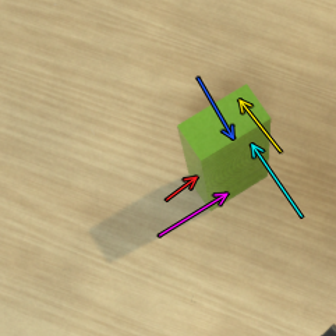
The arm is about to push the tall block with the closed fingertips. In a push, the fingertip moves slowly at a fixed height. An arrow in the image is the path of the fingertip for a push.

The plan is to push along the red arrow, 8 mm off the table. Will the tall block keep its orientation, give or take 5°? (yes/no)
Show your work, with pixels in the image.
The push goes from [166, 199] to [196, 177].
In the image, it goes mostly right.
The center of mass is at [226, 153]. Projected to the push's height, it's at [228, 175].
The push's line passes above the center of mass.
Pushing right, above the center of mass, turns it clockwise.
Answer: no
